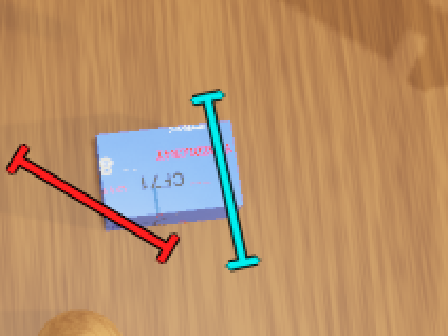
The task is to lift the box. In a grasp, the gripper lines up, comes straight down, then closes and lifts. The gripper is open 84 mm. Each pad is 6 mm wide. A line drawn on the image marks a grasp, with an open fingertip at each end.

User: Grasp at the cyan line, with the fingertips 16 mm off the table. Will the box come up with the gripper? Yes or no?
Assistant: Yes
